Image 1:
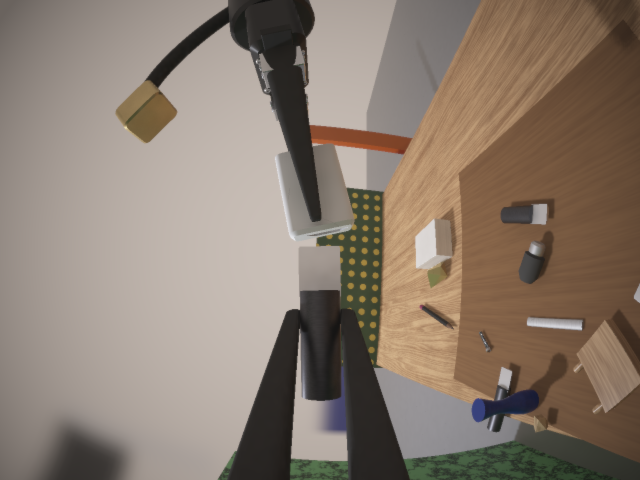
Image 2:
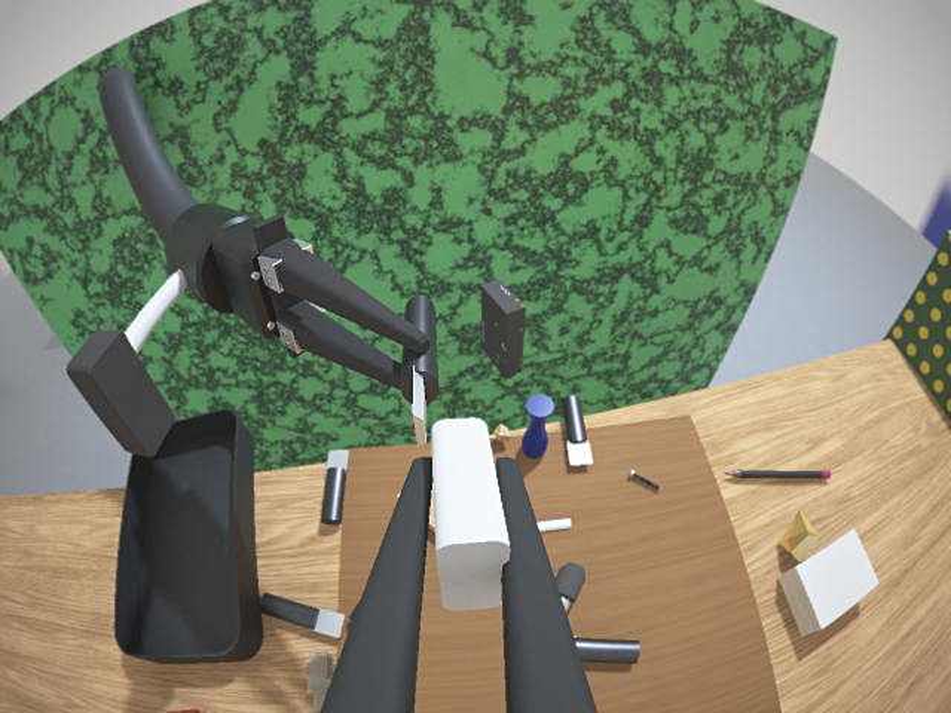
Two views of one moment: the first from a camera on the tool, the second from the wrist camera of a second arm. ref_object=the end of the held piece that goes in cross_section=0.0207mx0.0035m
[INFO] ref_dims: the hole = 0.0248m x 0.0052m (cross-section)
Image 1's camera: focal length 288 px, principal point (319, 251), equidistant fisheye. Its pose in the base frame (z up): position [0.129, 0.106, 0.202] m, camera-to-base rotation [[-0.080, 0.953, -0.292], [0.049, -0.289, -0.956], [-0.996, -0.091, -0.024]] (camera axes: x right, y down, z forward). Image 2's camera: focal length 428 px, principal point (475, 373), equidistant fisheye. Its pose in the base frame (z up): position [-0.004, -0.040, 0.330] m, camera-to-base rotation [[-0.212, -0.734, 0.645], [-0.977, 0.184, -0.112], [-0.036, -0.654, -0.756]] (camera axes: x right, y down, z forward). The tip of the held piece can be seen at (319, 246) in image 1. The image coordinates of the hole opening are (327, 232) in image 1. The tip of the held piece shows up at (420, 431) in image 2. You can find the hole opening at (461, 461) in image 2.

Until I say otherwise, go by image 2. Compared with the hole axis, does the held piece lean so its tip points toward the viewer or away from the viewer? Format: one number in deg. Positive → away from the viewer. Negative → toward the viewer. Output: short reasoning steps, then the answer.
Tip at (420, 431)
50 mm back along its center line: (419, 345)
If it were straight, that would be at (421, 363)
The difference has a component of 18.6 px toward the viewer
At about 1.91 px/mm, that's 18.6 / 1.91 = 9.7 mm
Its rear end leans asin(9.7 / 50) = 11° that way, so its tip points away from the viewer
Final answer: 11
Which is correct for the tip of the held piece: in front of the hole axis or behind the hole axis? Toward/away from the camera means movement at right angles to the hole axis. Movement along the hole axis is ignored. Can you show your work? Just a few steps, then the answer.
Image 2: tip at (420, 431), hole at (461, 461)
Image 1: tip at (319, 246), hole at (327, 232)
Let g be the gap along the axis, d the offset away from image 2's camera, and s the offset to the right in image 2
s ≈ -14.3 mm
In image 2 it looks 12.3 mm out along the axis: 0.69 g - 0.72 d - 0.05 s = 12.3
In image 1 it looks 6.2 mm out along the axis: 0.97 g + 0.01 d + 0.24 s = 6.2
Solving: g = 10.0 mm, d = -6.5 mm
Final answer: in front
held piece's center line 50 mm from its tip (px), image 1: (320, 345)
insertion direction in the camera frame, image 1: [-0.21, -0.96, 0.18]
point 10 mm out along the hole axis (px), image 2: (459, 443)
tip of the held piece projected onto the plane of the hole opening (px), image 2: (420, 450)
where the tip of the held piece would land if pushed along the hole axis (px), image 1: (315, 228)
